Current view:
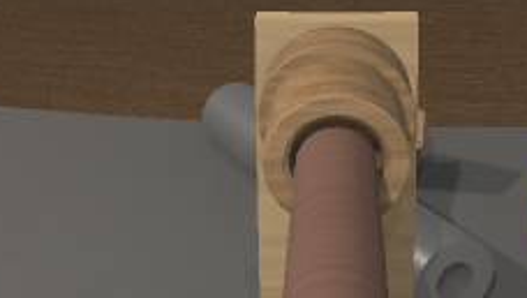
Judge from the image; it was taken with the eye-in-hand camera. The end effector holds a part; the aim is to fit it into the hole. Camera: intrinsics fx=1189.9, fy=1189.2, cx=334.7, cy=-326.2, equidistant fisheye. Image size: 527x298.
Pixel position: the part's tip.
(336, 164)

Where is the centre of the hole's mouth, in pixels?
(336, 164)

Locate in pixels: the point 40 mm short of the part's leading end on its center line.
(335, 276)

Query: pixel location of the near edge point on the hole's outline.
(336, 120)

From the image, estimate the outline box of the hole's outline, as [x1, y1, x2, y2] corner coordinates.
[288, 120, 384, 206]

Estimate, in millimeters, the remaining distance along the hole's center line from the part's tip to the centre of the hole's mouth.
8 mm

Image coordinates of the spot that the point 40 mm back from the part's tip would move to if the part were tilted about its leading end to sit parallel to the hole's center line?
(336, 283)

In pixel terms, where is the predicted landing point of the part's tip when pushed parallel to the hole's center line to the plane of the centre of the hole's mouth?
(336, 145)

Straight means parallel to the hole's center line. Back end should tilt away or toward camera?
away

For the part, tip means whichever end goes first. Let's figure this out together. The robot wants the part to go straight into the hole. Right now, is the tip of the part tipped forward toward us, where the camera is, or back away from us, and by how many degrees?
Back away from us, 2 degrees.

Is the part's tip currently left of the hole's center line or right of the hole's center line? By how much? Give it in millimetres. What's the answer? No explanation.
0 mm

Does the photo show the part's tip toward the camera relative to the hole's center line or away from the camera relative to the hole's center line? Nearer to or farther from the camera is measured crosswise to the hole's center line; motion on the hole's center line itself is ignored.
Toward

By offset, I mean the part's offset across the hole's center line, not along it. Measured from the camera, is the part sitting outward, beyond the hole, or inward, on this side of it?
Inward
